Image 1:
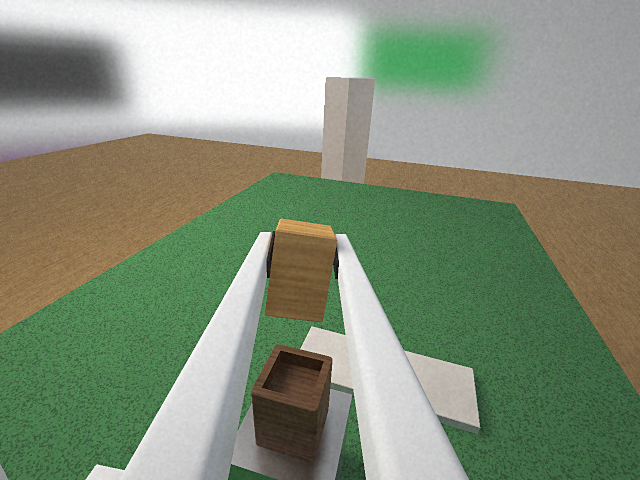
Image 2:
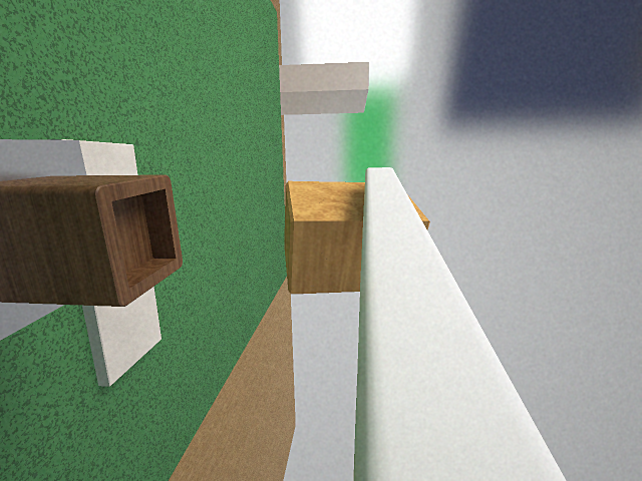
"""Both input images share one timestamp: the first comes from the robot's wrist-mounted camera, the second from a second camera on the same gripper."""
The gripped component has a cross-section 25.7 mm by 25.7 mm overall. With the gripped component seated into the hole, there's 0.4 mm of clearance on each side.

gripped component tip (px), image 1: (294, 307)
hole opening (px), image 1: (294, 373)
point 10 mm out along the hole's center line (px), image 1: (294, 360)
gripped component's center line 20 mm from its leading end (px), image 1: (300, 267)
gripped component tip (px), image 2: (286, 235)
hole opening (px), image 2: (148, 234)
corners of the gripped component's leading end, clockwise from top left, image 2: (285, 184), (290, 222), (288, 290), (284, 245)
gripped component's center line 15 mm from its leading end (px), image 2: (333, 235)
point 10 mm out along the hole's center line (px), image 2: (177, 234)
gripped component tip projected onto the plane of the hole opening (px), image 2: (148, 234)
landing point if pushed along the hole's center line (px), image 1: (293, 373)
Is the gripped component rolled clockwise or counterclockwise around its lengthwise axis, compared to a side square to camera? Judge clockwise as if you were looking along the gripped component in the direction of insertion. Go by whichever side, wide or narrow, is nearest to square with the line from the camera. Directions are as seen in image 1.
counterclockwise
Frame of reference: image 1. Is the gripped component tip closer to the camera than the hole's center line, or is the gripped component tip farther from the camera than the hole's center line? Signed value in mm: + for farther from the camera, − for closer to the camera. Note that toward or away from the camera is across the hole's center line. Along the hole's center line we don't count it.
0.0
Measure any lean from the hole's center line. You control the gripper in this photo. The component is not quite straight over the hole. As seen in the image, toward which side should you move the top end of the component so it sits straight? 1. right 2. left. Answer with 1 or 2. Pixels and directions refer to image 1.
2
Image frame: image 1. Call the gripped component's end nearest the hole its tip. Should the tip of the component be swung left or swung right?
It should be swung right.
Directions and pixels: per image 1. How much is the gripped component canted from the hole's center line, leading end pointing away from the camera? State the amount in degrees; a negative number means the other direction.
-13
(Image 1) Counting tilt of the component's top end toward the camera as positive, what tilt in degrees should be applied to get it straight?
13°
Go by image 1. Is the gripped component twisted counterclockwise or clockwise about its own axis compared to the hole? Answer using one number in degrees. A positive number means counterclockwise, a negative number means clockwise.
17
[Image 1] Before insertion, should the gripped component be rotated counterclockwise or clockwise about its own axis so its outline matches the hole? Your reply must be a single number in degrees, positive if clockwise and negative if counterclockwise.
17
